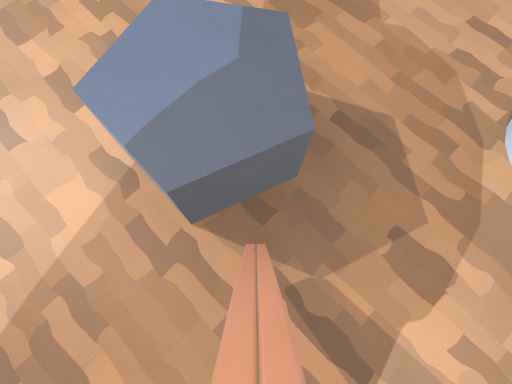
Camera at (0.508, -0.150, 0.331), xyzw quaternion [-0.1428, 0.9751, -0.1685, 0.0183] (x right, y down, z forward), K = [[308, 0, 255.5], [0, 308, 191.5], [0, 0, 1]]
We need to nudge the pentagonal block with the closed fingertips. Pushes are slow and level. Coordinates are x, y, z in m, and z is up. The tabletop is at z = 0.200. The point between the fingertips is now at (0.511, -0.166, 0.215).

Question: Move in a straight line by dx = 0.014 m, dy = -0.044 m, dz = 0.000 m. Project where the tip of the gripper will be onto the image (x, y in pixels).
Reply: (254, 145)

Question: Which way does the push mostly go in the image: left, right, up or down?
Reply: up

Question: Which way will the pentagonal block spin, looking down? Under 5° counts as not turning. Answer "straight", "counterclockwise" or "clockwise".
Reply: counterclockwise
